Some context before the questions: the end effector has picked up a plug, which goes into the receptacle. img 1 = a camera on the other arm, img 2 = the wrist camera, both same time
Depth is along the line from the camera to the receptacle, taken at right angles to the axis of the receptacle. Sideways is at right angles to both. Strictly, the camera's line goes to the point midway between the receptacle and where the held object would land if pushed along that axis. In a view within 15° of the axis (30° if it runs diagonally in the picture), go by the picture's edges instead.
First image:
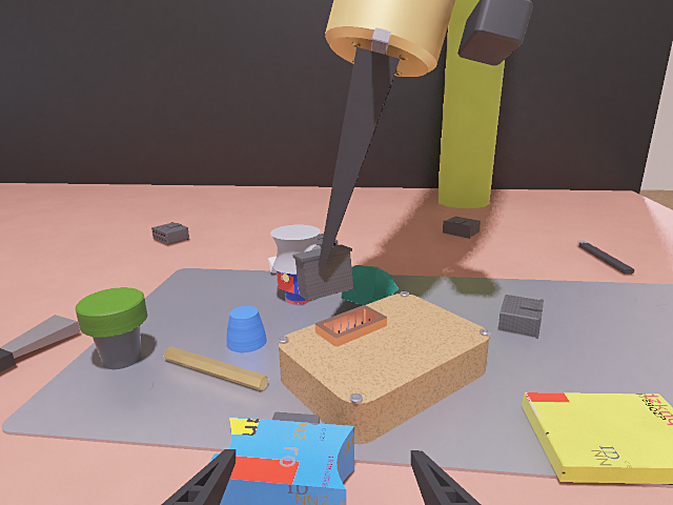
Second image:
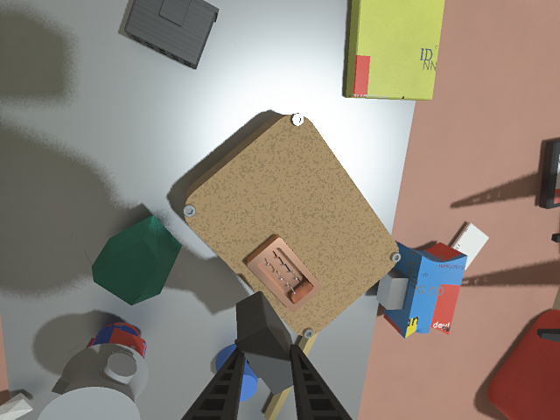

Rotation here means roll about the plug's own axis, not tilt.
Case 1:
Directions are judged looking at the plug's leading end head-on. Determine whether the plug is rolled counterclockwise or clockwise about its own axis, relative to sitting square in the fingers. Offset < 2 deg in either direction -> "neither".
Clockwise
